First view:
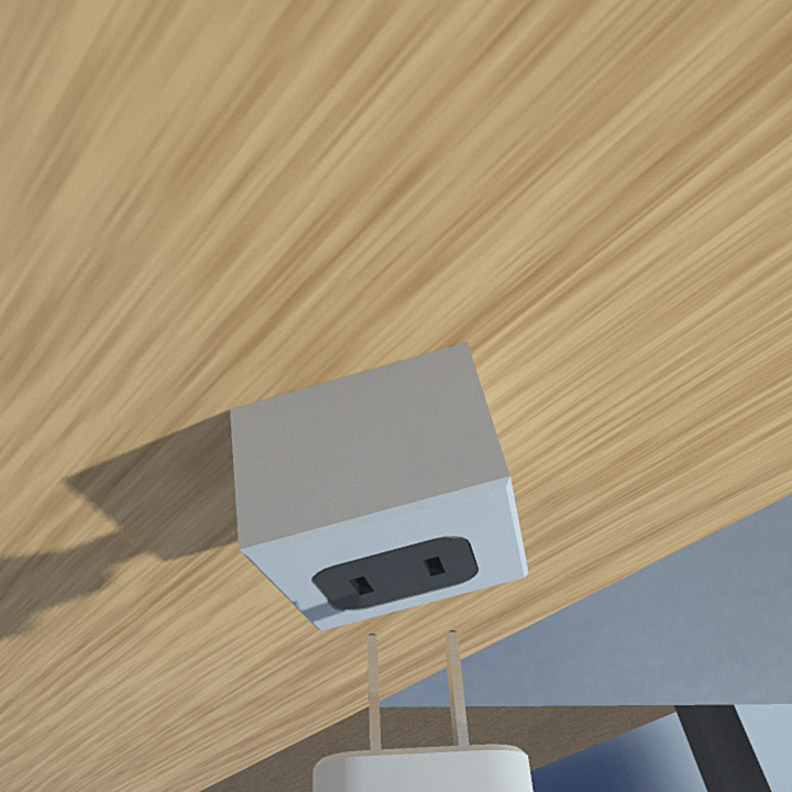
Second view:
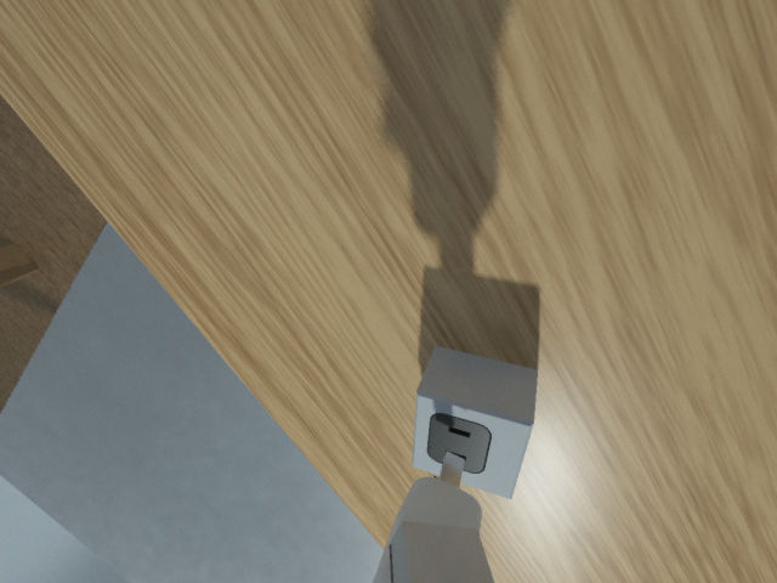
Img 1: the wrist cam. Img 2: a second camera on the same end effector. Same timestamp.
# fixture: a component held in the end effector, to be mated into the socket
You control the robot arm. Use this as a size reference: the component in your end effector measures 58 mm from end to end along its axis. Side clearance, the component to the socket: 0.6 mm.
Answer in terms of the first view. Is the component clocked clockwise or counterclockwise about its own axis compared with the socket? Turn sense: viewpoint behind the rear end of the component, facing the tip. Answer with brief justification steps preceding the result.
Across its tip, its midline runs from (367, 639) to (455, 636)
Matched to the socket, that would run from (368, 643) to (455, 632)
So it's rolled about 14° clockwise
So: clockwise
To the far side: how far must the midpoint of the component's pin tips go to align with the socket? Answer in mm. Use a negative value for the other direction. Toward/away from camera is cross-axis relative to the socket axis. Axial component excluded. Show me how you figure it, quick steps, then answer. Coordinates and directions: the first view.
The first view: tip at (411, 638), socket at (398, 576)
The second view: tip at (448, 468), socket at (457, 444)
Let g be the gap along the axis, d the offset away from the first view's camera, and s the offset to the right in the first view
s ≈ 0.2 mm
In the first view it looks 9.9 mm out along the axis: 0.92 g + 0.38 d = 9.9
In the second view it looks -0.9 mm across the axis (right is positive): -1.0 d - 0.07 s = -0.9
Solving: g = 10.4 mm, d = 0.9 mm
So: -0.9
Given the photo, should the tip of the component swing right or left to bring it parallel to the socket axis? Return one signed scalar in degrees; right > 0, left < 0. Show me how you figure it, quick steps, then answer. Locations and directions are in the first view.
Tip at (411, 638)
20 mm back along its center line: (420, 775)
If it were straight, that would be at (438, 773)
The difference has a component of 18.0 px left
At about 6.92 px/mm, that's 18.0 / 6.92 = 2.6 mm
Its rear end leans asin(2.6 / 20) = 7° that way, so its tip points right
So: -7
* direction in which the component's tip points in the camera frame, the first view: [-0.05, -0.80, 0.60]
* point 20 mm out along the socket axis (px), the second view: (444, 495)
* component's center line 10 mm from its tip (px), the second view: (442, 492)
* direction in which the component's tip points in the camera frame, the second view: [0.32, -0.38, 0.87]
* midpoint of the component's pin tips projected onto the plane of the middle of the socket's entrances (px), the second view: (454, 443)
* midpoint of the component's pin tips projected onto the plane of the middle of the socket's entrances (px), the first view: (399, 578)
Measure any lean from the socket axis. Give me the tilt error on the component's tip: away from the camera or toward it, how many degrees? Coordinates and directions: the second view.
Away from the camera, 7°
